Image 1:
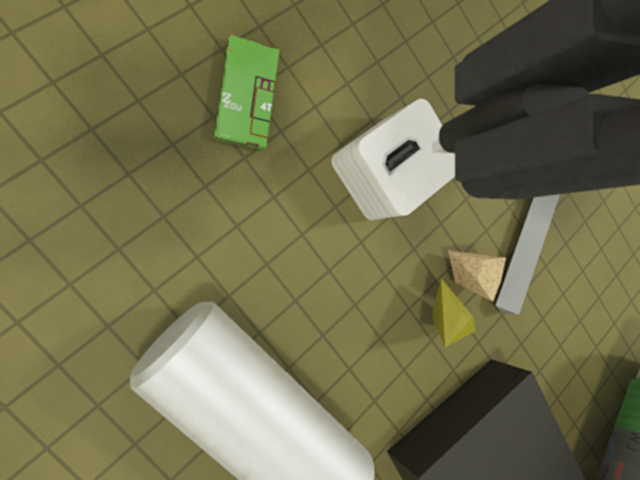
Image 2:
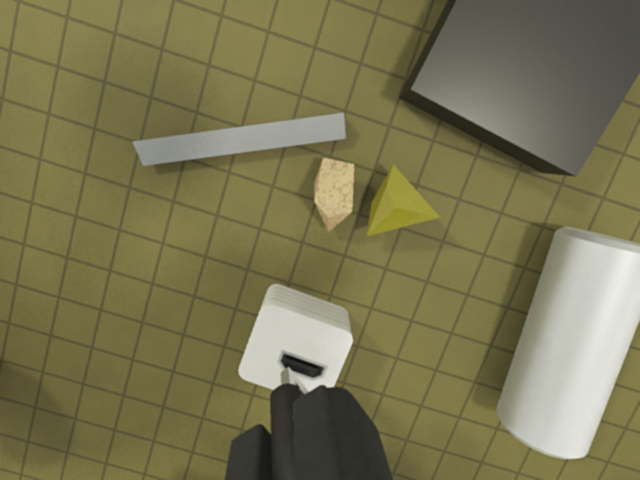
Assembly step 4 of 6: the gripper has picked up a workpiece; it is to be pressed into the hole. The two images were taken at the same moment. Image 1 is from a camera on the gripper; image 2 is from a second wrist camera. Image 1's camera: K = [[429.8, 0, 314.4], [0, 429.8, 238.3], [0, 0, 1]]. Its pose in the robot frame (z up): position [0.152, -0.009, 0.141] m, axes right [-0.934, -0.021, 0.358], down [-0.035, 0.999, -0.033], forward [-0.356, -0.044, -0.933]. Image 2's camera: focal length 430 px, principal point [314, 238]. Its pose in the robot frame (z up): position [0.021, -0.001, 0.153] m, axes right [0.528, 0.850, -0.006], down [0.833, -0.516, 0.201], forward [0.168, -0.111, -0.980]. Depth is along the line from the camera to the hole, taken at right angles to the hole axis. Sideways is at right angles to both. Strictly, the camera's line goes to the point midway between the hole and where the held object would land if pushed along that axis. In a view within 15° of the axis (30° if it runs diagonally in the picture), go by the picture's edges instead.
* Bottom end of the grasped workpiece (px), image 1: [454, 146]
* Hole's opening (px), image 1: [401, 154]
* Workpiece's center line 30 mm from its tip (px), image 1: [525, 116]
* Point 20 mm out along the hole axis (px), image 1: [440, 138]
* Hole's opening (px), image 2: [301, 366]
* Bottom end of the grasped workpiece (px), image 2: [295, 387]
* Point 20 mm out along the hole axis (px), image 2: [299, 401]
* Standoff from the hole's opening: 20 mm
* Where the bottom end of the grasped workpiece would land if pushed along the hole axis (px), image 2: [298, 353]
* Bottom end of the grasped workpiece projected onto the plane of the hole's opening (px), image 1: [413, 160]

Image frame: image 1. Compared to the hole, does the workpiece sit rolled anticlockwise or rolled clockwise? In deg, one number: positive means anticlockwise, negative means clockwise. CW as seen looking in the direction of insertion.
-36

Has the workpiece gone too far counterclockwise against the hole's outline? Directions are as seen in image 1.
No

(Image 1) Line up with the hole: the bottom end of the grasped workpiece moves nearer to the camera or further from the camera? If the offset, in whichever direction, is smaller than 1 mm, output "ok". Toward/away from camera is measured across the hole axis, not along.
Nearer

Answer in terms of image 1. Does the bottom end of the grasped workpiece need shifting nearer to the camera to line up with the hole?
Yes

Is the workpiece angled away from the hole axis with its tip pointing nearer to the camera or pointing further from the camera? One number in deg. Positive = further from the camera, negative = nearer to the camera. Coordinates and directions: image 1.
10

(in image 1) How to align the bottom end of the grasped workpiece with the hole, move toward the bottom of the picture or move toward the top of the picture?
Up
